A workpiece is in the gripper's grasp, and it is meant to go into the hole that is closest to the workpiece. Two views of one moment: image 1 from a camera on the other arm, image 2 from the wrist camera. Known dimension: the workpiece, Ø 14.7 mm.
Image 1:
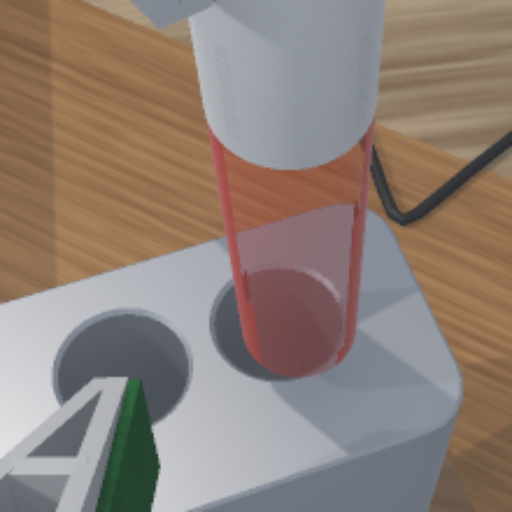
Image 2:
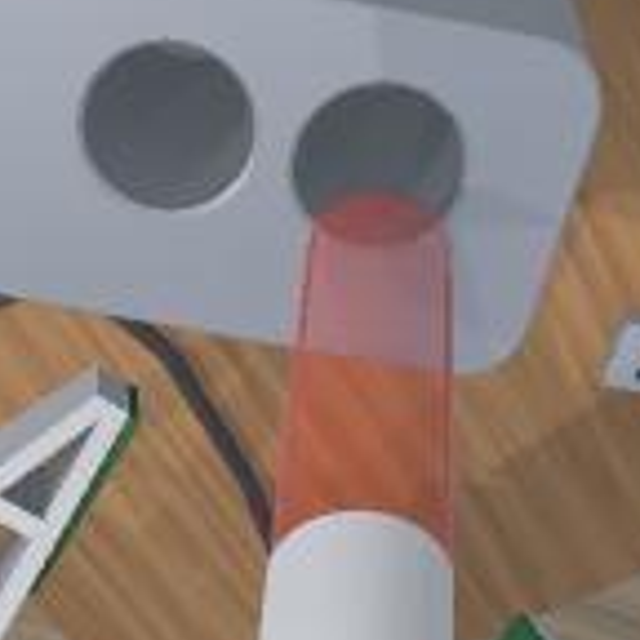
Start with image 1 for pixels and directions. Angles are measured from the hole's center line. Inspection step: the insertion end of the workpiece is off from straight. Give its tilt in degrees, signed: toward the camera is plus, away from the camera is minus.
-5°
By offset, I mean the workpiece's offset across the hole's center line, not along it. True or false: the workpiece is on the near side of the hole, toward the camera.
True
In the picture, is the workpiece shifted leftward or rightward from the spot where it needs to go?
It's shifted rightward.
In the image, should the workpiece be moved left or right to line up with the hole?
Left
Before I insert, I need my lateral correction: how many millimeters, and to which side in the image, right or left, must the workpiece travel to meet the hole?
2.8 mm, left
